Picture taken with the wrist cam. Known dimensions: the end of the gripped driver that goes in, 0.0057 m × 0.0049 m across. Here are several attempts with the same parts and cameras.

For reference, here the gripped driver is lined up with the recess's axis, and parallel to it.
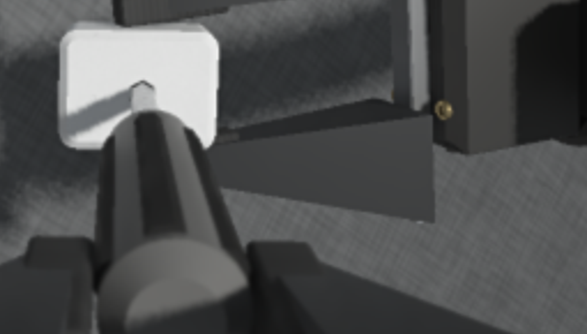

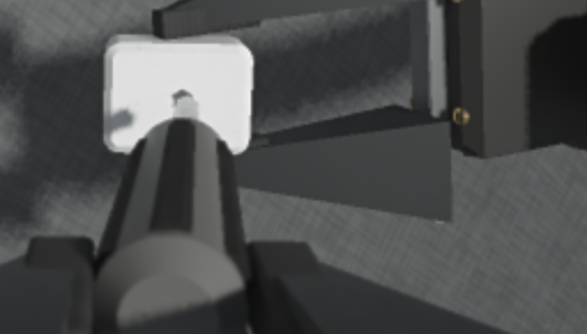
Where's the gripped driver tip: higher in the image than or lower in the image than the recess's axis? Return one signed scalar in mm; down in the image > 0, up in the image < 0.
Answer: -2.3

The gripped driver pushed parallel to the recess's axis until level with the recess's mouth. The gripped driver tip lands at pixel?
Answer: [181, 92]

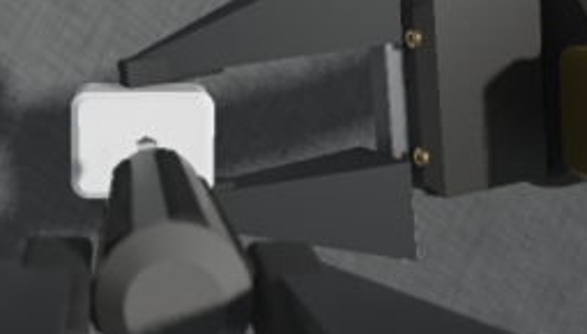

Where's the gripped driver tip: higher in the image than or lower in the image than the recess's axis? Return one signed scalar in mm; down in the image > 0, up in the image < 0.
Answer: -3.3

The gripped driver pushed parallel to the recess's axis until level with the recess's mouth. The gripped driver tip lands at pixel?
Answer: [145, 134]

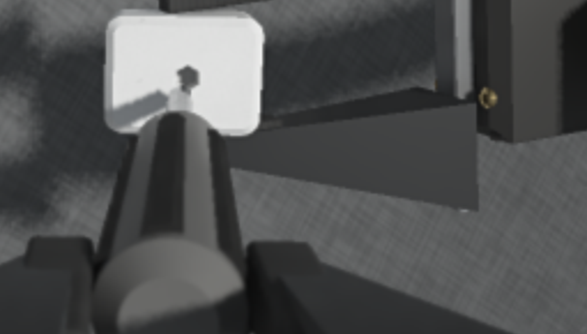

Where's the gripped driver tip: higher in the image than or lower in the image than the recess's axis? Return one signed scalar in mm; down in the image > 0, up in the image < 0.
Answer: 3.2

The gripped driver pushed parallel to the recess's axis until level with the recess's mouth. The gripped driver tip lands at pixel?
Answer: [179, 91]

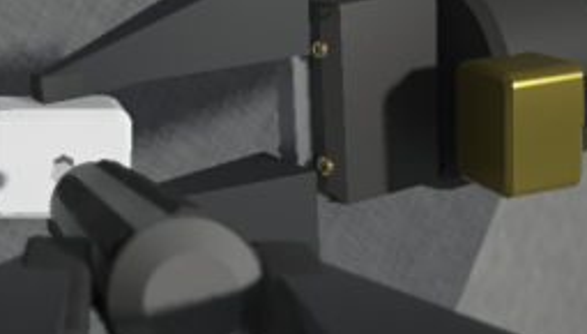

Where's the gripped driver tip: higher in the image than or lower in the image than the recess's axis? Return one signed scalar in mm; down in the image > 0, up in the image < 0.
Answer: -3.5

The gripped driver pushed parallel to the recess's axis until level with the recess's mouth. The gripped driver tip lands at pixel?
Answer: [54, 153]

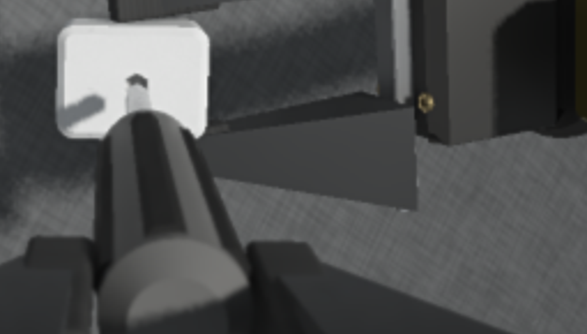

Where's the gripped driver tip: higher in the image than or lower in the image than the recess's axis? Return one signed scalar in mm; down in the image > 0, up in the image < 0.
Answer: 0.0

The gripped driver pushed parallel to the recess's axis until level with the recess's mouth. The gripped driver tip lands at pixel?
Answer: [135, 85]

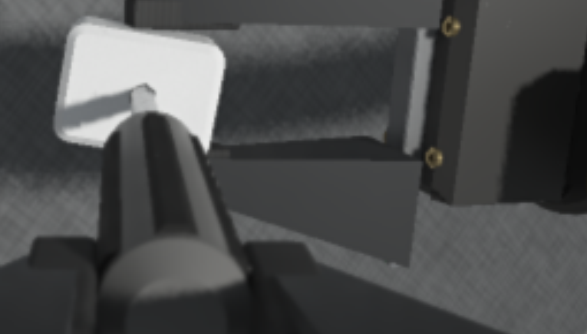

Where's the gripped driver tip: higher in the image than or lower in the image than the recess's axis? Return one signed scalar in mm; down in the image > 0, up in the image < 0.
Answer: 0.0

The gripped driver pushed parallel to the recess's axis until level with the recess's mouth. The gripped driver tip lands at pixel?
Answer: [142, 96]

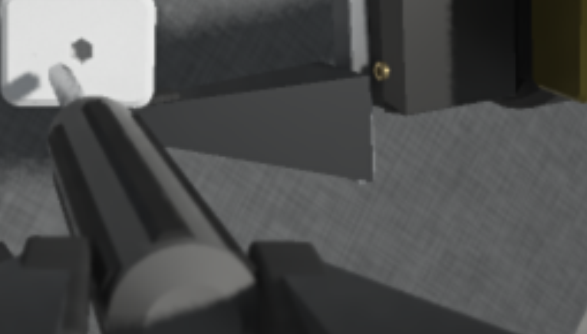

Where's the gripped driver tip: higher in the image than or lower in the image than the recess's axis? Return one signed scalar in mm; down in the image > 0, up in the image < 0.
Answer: 3.7

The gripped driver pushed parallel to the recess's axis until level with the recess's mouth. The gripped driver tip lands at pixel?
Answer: [62, 66]
